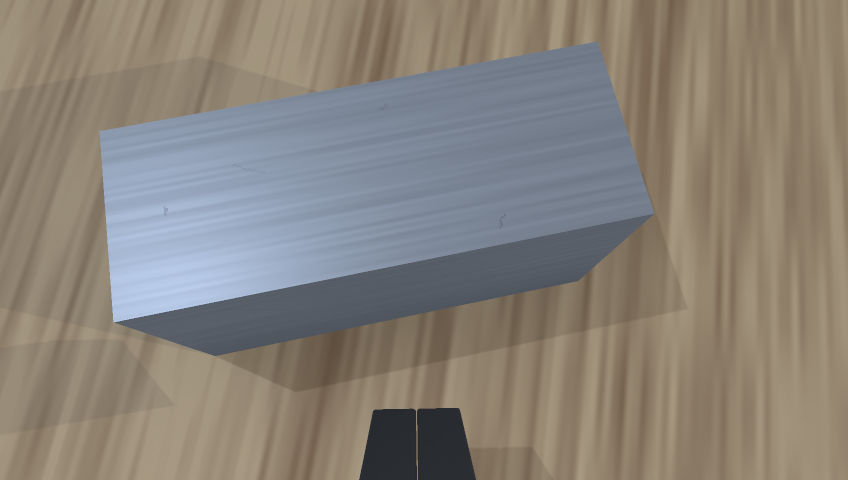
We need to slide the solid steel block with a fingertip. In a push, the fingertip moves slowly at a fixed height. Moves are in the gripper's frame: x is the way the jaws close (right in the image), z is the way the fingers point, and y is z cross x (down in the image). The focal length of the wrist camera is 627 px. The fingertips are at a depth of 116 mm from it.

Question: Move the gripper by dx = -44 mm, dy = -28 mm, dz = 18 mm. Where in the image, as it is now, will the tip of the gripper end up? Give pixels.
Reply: (190, 273)

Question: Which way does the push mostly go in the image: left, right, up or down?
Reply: left

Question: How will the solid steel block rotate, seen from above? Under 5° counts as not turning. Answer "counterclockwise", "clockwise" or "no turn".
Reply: clockwise

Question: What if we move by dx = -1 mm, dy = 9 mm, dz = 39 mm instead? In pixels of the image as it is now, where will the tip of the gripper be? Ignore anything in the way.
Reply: (413, 380)

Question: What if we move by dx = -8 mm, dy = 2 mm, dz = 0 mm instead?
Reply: (374, 453)

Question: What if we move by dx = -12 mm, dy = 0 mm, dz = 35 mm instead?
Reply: (365, 356)
